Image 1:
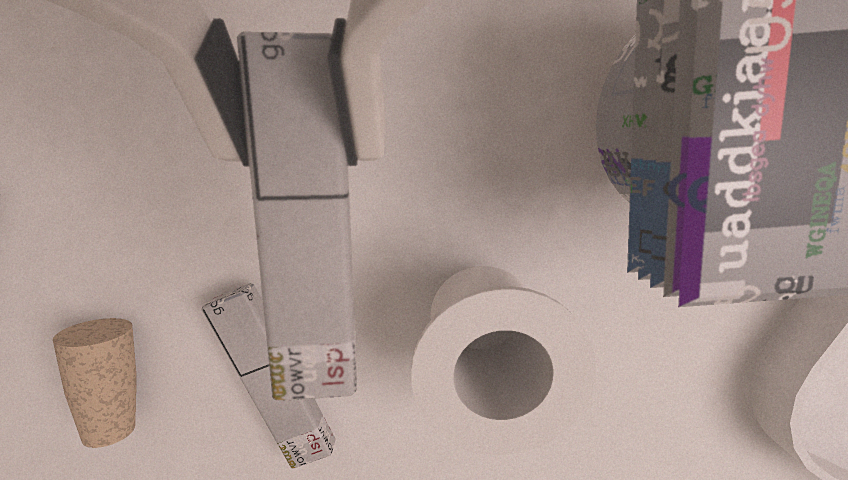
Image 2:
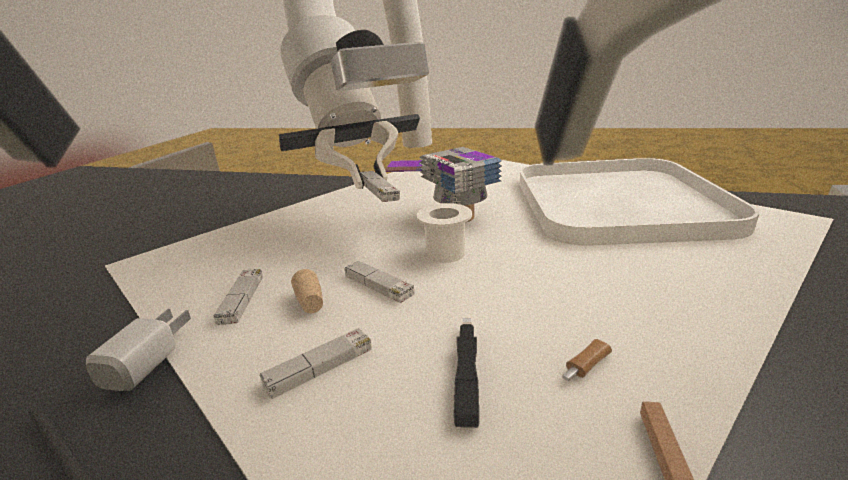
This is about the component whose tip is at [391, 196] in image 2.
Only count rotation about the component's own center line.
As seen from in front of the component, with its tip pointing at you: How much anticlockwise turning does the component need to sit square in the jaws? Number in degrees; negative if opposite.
6
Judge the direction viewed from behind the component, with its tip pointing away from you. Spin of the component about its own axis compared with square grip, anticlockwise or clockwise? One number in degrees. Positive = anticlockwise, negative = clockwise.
6
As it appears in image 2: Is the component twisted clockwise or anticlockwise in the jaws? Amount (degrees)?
6° clockwise
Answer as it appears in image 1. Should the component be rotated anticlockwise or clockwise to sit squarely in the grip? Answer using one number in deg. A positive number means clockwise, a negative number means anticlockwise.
6
